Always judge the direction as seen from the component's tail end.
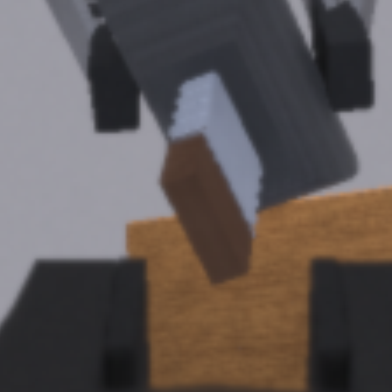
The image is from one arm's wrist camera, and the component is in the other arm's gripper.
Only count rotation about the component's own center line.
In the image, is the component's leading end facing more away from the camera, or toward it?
toward

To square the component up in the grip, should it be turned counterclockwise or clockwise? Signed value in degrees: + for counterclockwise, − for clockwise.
20

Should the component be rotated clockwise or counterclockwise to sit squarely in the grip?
counterclockwise
